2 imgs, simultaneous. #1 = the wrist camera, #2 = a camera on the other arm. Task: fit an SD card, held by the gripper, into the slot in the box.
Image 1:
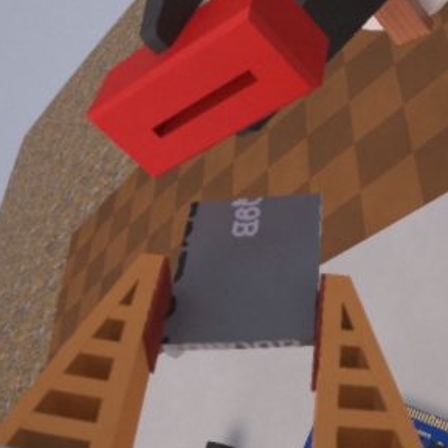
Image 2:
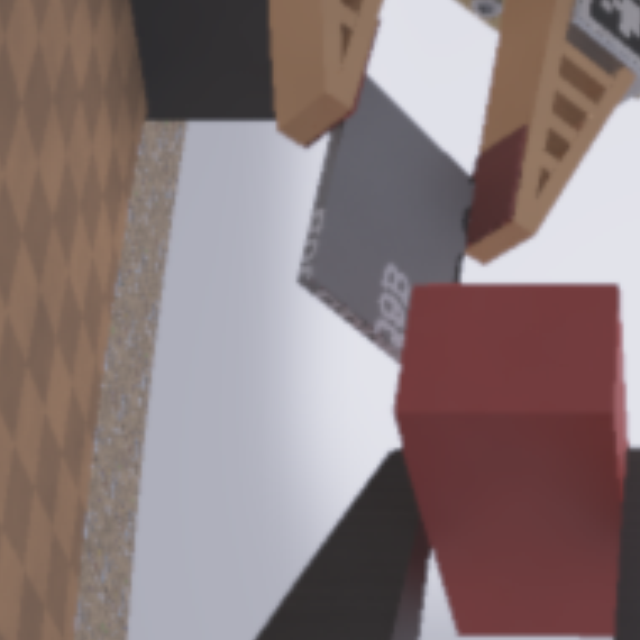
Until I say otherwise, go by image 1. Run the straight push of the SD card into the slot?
Not yet. Tilt the SD card's back end 4° farther from the camera, pivoting on its leading end. Turn it 29° counterclockwise, as seen from its back end. Move the SD card 13.9 mm left and 11.0 mm closer to the camera. Then guide it straight in.
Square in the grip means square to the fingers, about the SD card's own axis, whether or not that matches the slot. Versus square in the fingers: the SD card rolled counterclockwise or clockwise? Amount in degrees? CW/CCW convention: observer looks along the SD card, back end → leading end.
Counterclockwise, 12°
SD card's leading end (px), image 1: [256, 201]
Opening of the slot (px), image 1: [202, 105]
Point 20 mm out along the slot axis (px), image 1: [176, 184]
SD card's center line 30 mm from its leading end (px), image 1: [237, 335]
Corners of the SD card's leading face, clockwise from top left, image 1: [191, 201], [321, 192], [322, 200], [194, 209]
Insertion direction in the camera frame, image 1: [0.03, -0.67, 0.74]
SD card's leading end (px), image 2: [374, 338]
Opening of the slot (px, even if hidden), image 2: [527, 401]
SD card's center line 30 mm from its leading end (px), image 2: [410, 138]
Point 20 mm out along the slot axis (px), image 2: [540, 259]
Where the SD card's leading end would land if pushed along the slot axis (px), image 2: [363, 403]
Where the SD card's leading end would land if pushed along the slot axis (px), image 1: [263, 167]
